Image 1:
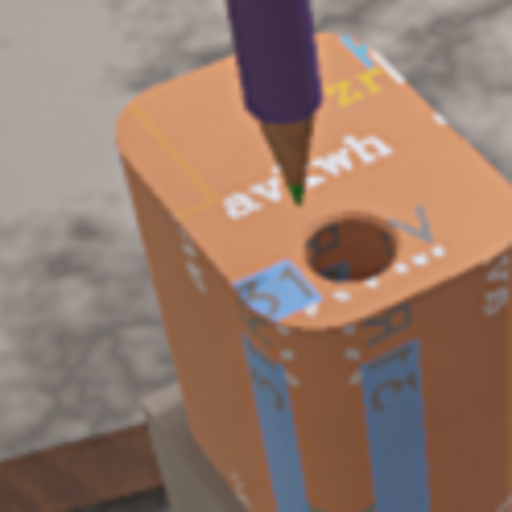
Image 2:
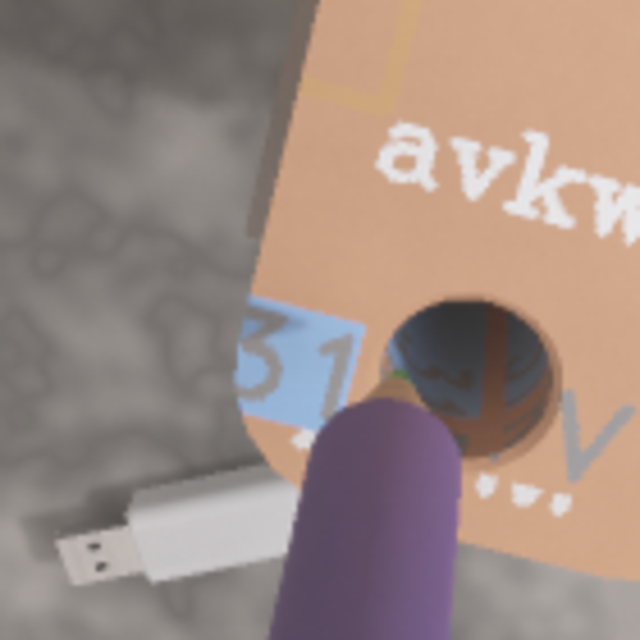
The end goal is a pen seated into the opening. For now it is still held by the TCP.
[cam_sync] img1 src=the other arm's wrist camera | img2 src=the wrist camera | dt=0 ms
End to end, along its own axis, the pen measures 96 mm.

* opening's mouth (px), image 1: (349, 246)
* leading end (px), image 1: (299, 203)
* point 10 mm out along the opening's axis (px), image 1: (343, 189)
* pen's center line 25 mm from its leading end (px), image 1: (274, 41)
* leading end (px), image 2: (398, 375)
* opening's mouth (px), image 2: (465, 384)
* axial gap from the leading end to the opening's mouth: 8.2 mm
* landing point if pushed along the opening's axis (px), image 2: (405, 333)
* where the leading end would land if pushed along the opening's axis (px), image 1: (306, 250)
